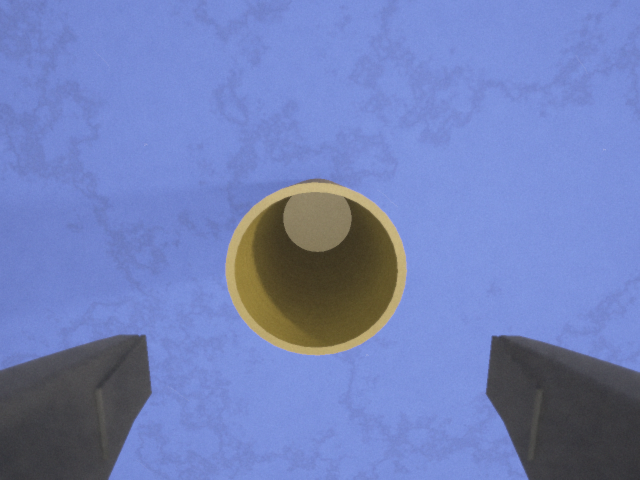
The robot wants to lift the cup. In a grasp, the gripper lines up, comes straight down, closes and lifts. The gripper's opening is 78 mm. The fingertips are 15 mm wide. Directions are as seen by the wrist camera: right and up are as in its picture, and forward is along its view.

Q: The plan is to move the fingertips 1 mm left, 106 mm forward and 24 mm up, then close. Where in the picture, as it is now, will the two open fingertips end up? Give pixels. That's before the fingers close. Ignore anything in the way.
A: (233, 249) and (400, 249)

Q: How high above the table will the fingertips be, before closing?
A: 76 mm

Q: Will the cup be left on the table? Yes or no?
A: No
